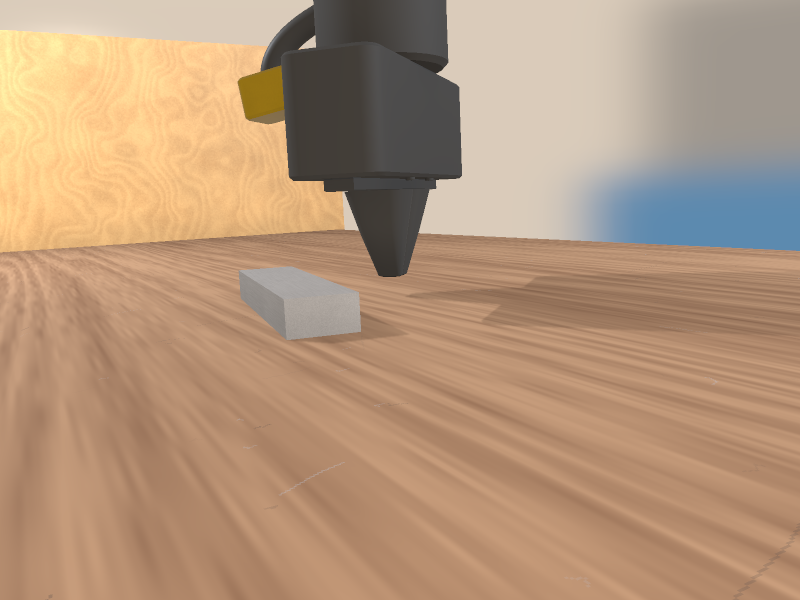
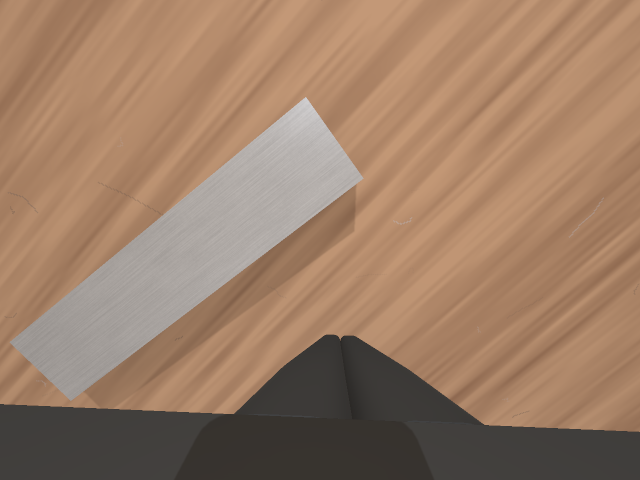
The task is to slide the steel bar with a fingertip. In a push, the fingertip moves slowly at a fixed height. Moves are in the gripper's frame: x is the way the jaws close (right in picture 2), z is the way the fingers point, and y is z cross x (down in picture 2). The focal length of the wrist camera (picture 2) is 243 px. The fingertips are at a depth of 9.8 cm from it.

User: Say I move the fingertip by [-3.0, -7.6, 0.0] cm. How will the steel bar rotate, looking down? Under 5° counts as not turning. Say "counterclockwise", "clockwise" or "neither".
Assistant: counterclockwise

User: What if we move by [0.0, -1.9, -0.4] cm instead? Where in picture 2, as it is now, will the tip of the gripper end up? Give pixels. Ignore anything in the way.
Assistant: [342, 308]

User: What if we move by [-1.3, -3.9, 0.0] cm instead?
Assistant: [311, 253]

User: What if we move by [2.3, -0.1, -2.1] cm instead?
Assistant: [414, 389]
